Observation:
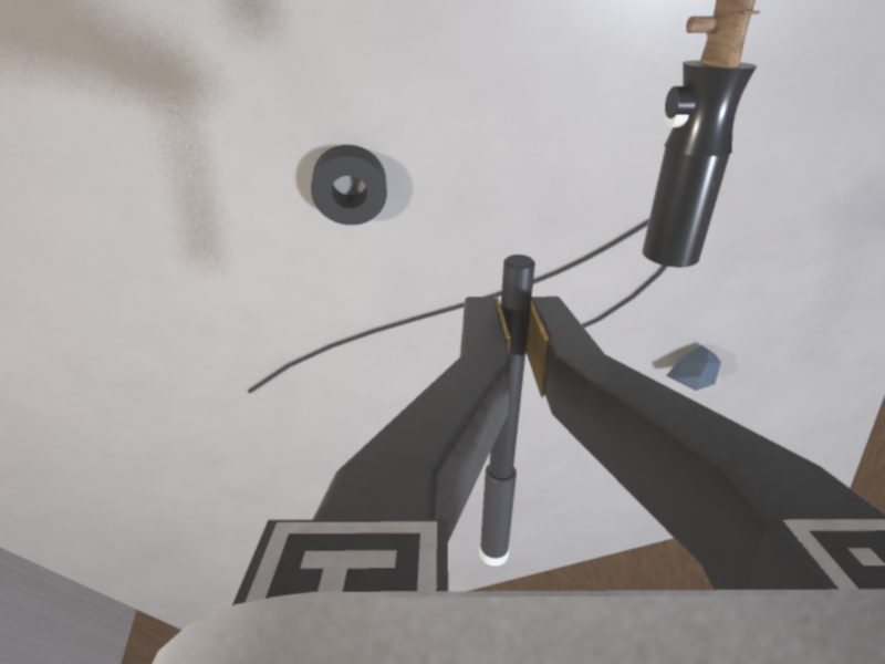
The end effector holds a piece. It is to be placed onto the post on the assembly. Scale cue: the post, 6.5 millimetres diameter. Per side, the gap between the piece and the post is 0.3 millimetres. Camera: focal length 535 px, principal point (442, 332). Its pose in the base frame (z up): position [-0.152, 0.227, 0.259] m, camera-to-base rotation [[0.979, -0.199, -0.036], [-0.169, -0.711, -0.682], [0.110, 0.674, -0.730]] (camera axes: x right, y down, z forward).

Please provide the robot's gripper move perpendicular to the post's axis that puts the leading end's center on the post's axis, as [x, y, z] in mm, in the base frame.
[-30.8, 5.7, -2.0]
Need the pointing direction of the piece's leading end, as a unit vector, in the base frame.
[-0.19, -0.97, 0.17]
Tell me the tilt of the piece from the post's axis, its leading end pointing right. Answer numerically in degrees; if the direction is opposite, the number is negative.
0
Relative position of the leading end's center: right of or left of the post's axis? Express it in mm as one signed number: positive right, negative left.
29.5
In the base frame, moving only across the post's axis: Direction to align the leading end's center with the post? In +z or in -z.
-z
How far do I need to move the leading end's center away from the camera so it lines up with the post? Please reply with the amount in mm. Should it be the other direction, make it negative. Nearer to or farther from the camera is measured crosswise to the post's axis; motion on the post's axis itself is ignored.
-10.8
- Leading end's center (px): (669, 256)
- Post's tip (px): (519, 259)
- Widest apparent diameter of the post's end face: 26 px
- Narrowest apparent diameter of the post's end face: 11 px
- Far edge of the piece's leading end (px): (668, 245)
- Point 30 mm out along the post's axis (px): (533, 102)
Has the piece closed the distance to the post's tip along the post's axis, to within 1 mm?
Yes
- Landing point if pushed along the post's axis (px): (669, 256)
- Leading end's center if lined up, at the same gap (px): (519, 259)
